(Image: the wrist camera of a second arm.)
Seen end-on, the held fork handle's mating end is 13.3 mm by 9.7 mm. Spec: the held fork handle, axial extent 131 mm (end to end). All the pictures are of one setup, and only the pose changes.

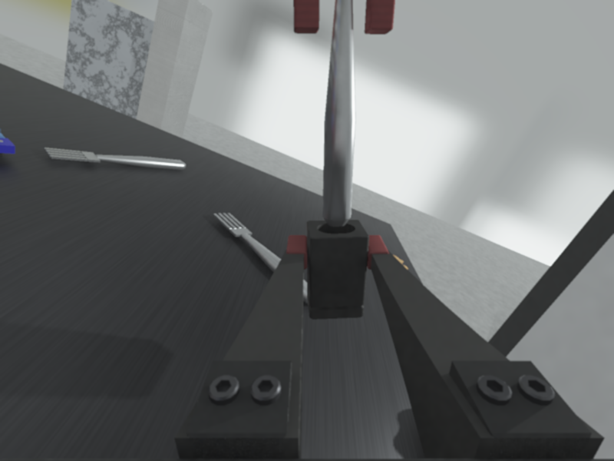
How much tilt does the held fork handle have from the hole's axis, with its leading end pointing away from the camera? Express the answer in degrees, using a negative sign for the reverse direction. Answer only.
0.0
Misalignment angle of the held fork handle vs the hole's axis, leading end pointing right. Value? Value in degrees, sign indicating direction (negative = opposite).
0.0
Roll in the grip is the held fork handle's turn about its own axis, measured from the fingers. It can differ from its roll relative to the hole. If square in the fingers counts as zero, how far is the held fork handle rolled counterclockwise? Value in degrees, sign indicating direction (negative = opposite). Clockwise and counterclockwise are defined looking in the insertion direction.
0.0
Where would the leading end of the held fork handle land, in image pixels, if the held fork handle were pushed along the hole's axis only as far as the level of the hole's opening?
[336, 228]
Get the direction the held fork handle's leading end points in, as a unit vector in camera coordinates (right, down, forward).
[0.00, 0.93, 0.36]

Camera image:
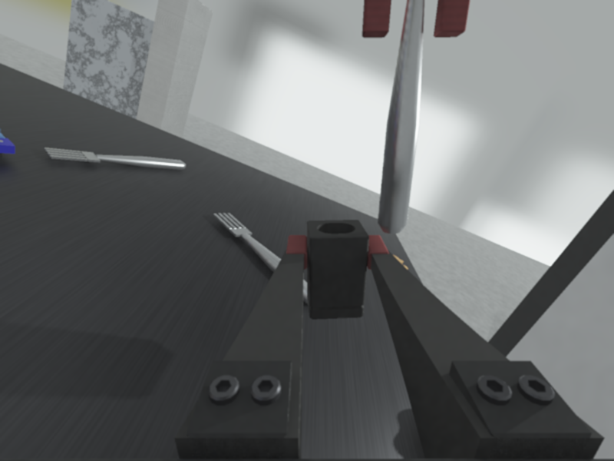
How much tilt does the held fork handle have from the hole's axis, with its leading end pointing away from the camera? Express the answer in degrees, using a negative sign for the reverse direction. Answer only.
-1.6
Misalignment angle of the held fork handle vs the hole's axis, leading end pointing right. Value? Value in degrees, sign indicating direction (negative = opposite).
-0.4
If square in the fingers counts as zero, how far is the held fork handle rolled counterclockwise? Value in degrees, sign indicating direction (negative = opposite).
10.1
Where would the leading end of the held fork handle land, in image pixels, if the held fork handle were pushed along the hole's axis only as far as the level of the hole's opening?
[391, 231]
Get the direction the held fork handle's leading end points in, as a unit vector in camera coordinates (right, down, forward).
[-0.01, 0.94, 0.34]

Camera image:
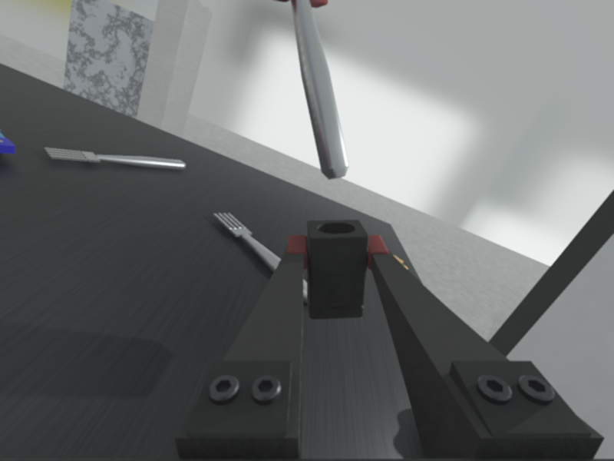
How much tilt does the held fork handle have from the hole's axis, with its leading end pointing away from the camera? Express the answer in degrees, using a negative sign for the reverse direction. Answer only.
-16.4
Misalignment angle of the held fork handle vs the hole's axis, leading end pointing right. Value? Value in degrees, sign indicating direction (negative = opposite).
13.8
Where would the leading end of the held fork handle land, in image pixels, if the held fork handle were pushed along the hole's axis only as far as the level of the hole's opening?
[335, 226]
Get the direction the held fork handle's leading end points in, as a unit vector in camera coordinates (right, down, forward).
[0.21, 0.98, 0.06]

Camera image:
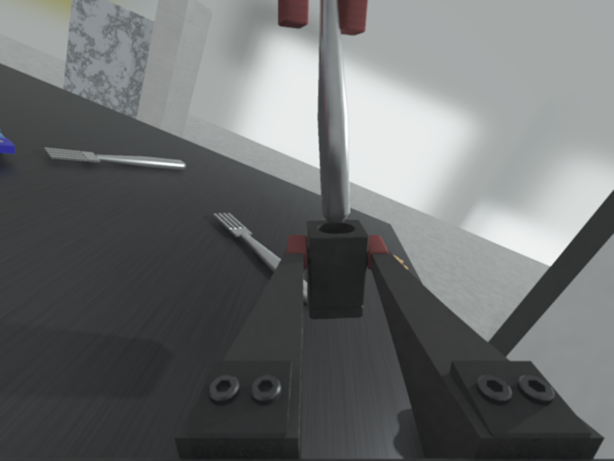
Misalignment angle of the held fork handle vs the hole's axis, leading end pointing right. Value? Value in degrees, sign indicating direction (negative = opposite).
3.6
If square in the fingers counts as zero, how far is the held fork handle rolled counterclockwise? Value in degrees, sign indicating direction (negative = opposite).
-19.1
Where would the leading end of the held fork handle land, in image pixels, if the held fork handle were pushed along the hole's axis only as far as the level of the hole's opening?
[335, 226]
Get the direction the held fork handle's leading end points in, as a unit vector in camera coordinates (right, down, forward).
[0.06, 0.93, 0.36]

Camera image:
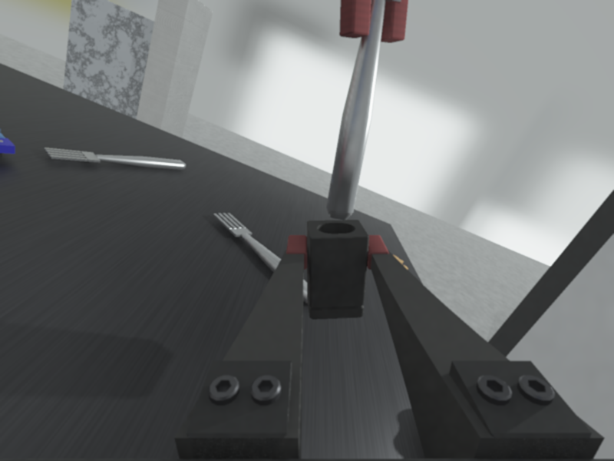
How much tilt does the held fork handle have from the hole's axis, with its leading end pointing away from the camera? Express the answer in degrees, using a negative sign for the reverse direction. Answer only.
-7.7
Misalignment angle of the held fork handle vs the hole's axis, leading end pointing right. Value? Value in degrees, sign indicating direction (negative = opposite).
-8.2
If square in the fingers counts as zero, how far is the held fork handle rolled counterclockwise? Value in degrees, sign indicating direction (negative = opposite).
-30.5
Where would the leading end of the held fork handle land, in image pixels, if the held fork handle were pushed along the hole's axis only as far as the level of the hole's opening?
[337, 225]
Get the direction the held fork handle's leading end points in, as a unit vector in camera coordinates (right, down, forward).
[-0.15, 0.96, 0.25]

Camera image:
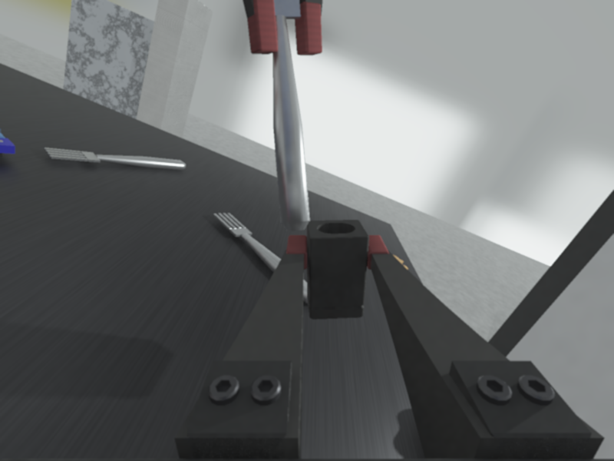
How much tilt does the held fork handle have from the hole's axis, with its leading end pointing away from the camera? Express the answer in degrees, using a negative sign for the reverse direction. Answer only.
-17.3
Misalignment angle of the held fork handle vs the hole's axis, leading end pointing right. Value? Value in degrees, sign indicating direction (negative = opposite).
4.8
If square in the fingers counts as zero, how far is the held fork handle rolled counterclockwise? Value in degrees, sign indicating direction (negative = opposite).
-26.1
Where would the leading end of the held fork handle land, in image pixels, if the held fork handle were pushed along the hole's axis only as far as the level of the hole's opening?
[295, 232]
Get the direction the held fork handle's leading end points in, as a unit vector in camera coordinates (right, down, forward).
[0.08, 0.99, 0.07]

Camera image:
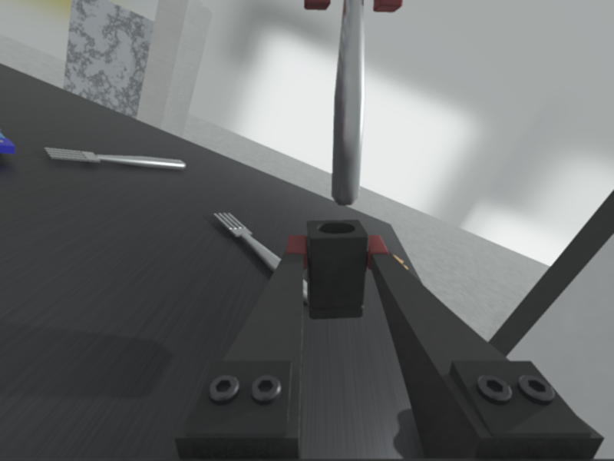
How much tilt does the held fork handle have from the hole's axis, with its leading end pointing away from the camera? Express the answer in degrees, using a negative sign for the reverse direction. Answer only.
0.0
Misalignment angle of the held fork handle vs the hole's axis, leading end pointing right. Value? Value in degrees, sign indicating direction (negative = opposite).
0.0
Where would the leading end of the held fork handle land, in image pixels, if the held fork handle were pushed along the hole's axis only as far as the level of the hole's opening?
[343, 224]
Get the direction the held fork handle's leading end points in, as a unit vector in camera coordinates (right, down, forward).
[0.00, 0.93, 0.36]

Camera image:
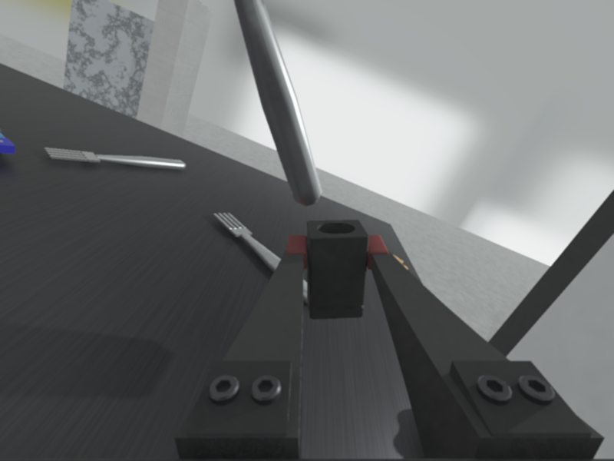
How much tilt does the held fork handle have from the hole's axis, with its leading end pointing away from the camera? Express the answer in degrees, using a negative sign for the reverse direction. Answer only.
22.6
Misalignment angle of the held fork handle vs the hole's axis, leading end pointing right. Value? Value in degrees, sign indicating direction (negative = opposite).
12.7
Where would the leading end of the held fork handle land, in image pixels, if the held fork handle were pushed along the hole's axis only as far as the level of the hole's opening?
[309, 228]
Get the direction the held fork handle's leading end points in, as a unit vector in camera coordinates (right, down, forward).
[0.24, 0.71, 0.67]
